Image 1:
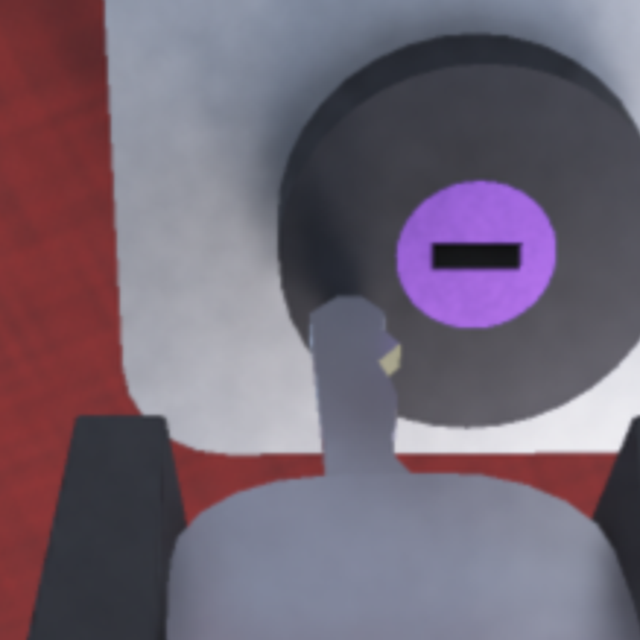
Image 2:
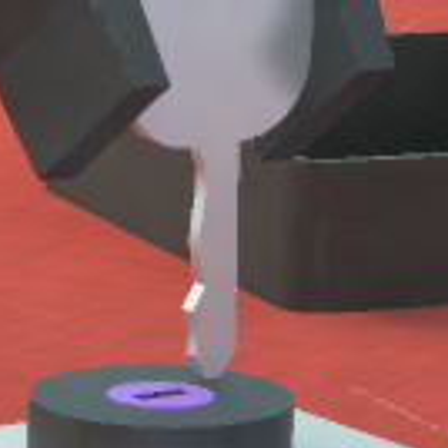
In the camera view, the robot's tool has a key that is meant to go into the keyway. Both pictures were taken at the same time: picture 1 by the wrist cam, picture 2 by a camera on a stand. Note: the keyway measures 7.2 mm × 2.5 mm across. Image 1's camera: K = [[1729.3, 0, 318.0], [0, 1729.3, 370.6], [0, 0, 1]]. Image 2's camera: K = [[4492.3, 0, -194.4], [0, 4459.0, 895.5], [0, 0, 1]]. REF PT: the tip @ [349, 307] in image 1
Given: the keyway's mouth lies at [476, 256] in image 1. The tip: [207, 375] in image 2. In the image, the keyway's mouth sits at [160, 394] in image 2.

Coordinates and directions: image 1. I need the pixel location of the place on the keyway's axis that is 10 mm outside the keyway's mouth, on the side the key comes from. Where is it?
[490, 309]
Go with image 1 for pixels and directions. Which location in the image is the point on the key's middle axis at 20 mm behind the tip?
[368, 429]
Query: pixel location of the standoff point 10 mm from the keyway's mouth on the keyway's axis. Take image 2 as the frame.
[163, 312]
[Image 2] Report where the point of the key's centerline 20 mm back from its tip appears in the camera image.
[210, 213]
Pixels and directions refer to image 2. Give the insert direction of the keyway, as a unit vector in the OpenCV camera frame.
[-0.01, 0.94, 0.34]
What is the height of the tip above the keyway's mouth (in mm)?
0
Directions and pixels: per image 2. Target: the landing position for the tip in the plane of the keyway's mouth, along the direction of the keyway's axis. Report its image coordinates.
[207, 377]
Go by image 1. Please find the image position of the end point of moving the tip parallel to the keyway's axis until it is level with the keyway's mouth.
[349, 306]
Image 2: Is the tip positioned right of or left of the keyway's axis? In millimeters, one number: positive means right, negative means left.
6
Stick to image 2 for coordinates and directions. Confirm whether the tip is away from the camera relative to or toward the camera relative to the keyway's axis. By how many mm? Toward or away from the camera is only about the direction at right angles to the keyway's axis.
10 mm away
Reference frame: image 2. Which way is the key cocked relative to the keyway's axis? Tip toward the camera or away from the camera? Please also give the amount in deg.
1° away
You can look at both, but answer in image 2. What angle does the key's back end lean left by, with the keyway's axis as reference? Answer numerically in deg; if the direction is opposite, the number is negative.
1
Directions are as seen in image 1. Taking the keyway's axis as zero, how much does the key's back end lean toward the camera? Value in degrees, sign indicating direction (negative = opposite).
0
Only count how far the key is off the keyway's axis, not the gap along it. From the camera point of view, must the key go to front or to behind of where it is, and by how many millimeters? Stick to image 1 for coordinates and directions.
To front, 3 mm
